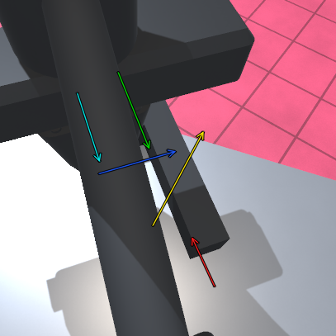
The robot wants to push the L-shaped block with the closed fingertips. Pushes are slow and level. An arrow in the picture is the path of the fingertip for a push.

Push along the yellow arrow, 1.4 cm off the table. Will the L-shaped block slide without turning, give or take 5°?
No
